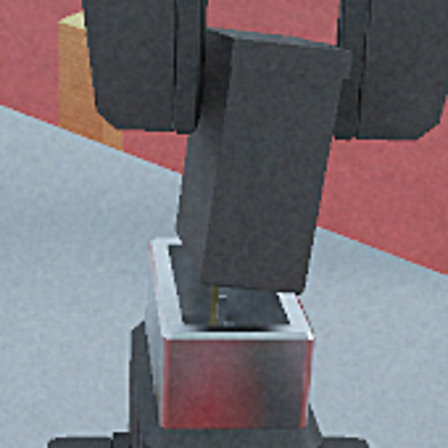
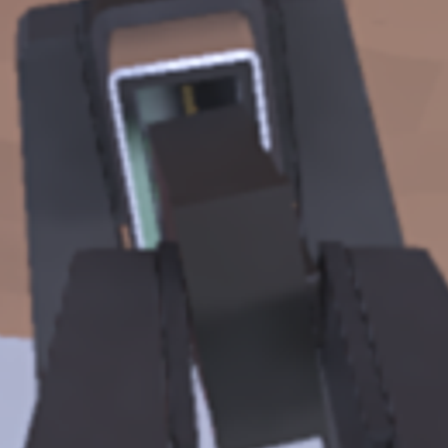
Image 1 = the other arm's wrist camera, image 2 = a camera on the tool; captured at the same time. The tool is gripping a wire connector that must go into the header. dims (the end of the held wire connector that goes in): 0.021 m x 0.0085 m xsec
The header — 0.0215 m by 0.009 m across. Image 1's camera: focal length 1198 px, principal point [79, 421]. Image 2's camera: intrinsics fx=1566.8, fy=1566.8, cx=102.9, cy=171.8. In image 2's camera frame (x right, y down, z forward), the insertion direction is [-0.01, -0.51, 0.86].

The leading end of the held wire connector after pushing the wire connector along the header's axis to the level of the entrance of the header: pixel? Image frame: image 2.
[210, 206]
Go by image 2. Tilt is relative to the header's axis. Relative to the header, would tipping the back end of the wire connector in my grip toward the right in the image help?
No
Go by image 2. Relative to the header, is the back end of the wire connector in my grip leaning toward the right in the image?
Yes
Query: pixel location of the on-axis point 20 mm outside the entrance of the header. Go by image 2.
[219, 323]
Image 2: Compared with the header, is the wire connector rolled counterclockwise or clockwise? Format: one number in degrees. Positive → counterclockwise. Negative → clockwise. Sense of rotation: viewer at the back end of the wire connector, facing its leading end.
+1
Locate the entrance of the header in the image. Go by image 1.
[223, 281]
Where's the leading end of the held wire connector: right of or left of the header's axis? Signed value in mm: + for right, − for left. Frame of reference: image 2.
+0.5
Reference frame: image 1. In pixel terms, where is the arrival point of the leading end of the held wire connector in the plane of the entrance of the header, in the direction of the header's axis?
[231, 288]
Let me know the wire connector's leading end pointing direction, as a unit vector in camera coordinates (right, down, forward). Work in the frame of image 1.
[-0.11, 0.93, 0.35]
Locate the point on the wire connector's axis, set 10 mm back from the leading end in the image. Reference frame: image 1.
[251, 147]
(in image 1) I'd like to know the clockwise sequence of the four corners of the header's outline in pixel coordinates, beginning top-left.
[166, 243], [257, 243], [291, 325], [183, 325]
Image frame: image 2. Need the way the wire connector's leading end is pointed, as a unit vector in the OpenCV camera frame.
[-0.10, -0.39, 0.91]
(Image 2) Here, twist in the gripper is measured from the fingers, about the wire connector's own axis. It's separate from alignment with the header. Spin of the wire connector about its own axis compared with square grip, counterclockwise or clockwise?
Counterclockwise
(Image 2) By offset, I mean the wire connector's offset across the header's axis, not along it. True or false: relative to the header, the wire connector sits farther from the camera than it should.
True
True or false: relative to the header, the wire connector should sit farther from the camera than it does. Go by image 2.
False
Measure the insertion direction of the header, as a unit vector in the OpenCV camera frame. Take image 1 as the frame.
[0.00, 0.89, 0.45]
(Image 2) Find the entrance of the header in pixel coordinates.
[201, 188]
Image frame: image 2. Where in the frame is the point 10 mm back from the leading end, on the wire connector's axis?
[232, 273]
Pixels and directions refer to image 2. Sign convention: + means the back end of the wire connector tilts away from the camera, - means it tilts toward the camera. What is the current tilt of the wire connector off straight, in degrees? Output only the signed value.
-6
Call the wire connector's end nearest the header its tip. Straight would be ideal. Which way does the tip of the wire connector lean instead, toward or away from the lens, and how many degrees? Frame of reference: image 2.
Away from the lens, 6°
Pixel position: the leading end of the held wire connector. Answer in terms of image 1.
[233, 261]
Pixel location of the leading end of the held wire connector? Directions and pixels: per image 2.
[212, 221]
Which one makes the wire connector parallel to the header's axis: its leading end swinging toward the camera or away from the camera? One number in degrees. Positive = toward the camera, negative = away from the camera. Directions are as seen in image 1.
-7
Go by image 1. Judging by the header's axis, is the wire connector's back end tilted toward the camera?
No
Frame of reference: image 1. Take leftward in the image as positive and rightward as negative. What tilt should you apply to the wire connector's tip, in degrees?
-5°
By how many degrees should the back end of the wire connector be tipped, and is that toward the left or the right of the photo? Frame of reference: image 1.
5°, toward the left.
